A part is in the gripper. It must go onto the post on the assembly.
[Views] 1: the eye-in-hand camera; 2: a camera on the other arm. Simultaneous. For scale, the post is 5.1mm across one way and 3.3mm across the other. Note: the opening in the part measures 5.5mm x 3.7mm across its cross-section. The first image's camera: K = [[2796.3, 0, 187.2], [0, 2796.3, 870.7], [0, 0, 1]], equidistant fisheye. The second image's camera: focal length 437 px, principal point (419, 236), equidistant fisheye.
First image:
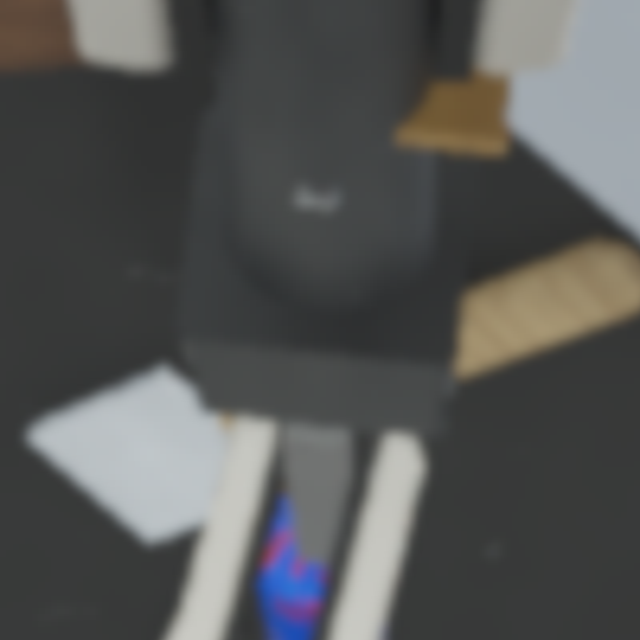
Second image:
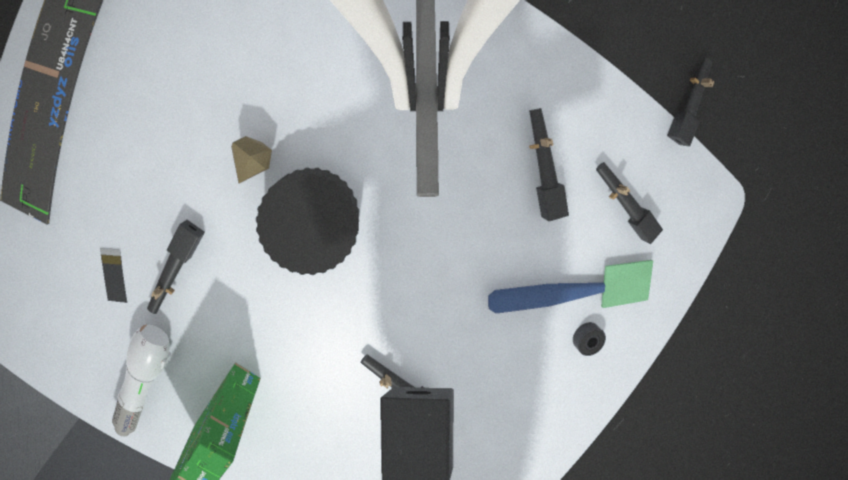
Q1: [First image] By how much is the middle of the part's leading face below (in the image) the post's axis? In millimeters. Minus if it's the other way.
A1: 3
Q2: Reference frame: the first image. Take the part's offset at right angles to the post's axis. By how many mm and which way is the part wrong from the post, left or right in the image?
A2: 1 mm right
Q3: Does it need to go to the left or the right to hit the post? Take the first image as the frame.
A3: left
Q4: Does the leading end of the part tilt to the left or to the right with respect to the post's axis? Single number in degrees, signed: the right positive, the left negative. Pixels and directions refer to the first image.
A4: 0
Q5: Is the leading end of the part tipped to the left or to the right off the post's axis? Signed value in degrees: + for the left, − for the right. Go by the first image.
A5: 0
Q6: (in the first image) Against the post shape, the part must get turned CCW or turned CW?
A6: CW
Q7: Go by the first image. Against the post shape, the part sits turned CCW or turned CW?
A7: CCW
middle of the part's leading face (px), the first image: (331, 322)
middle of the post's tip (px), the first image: (315, 419)
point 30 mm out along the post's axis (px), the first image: (310, 321)
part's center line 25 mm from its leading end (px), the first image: (328, 200)
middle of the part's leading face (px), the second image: (418, 392)
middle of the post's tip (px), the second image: (427, 195)
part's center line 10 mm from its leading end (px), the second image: (418, 436)
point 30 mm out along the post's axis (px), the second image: (428, 330)
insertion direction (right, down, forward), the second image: [0.00, -0.99, 0.16]
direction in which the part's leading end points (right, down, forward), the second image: [0.00, -0.99, 0.16]
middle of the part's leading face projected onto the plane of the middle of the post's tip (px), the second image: (417, 192)
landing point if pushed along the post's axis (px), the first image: (334, 463)
